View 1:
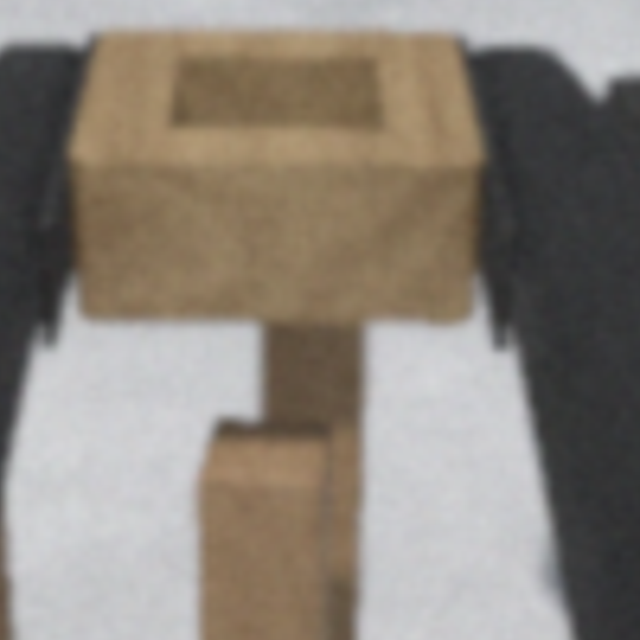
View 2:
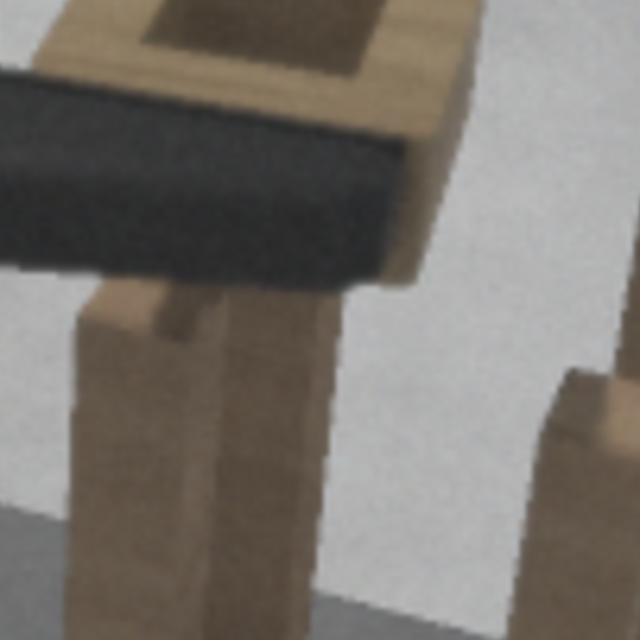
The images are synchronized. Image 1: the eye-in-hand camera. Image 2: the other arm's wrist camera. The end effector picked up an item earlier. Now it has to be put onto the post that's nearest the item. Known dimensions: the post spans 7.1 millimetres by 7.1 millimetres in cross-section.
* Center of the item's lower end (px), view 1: (276,242)
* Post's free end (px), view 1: (266,445)
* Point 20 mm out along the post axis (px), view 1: (268,123)
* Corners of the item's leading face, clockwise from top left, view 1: (105,169), (447,172), (476,327), (74,324)
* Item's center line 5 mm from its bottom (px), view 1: (276,162)
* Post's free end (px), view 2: (154,293)
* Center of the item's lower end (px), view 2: (257,161)
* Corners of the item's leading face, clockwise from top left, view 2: (121,44), (473,103), (413,295), (18,224)
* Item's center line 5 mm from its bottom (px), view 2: (263,83)
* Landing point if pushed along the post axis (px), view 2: (244,314)
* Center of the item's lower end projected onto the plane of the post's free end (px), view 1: (274,399)
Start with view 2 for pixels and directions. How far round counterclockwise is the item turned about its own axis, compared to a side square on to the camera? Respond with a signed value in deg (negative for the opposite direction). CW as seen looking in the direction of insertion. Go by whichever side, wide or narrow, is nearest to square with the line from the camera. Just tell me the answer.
-9.9
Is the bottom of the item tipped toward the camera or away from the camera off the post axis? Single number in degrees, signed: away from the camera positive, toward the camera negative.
0.0
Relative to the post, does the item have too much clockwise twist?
No.
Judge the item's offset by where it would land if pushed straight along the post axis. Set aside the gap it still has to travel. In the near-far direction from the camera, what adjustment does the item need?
Move it farther from the camera.
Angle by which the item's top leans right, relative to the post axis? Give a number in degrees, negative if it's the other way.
0.0
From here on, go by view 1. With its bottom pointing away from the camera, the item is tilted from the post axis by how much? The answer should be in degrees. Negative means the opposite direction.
0.0
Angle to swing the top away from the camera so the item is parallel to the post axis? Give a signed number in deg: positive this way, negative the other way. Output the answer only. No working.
0.0
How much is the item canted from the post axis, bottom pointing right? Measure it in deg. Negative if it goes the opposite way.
0.0
